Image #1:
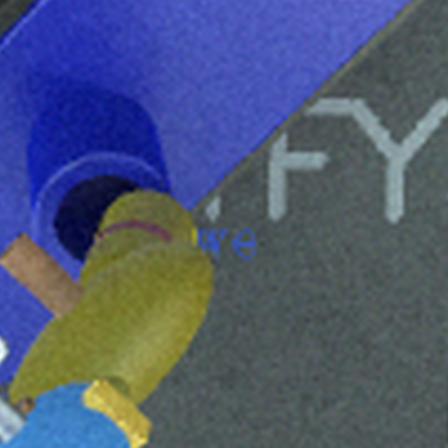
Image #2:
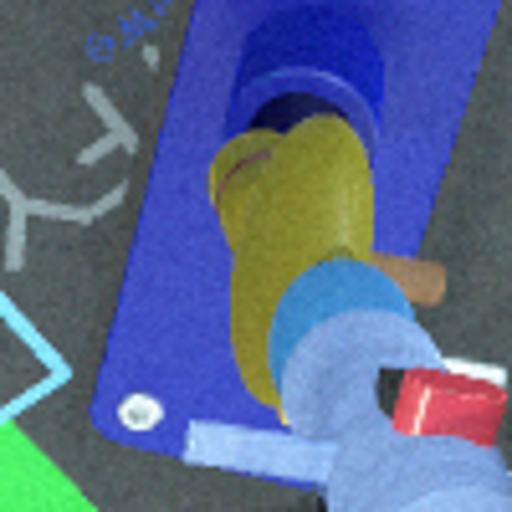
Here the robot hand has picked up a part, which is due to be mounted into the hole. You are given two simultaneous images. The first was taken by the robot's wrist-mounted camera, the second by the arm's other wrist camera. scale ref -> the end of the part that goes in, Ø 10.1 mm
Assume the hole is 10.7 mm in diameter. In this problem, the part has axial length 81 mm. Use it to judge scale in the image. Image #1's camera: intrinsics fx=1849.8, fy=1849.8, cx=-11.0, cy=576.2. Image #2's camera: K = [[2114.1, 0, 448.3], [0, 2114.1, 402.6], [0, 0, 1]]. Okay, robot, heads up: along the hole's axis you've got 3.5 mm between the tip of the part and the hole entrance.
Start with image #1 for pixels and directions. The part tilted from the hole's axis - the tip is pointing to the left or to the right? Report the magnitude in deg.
15° right

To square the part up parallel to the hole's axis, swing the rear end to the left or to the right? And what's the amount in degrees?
15° right
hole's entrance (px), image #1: (104, 221)
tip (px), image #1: (149, 232)
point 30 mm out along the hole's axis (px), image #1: (129, 366)
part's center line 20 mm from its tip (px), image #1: (114, 327)
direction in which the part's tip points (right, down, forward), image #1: [0.24, -0.60, 0.76]
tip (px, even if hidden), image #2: (259, 180)
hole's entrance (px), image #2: (300, 143)
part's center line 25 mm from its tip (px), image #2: (302, 267)
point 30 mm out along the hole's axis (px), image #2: (278, 289)
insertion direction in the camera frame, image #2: [0.00, -0.52, 0.86]
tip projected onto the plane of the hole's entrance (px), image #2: (262, 164)
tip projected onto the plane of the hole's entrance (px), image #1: (146, 217)

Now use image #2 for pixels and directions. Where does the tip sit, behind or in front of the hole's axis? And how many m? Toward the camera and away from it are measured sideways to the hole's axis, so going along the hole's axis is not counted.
0.003 m behind

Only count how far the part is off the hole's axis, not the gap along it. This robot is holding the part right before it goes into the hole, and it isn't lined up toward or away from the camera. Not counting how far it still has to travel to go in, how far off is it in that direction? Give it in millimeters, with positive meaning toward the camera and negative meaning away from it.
-3 mm
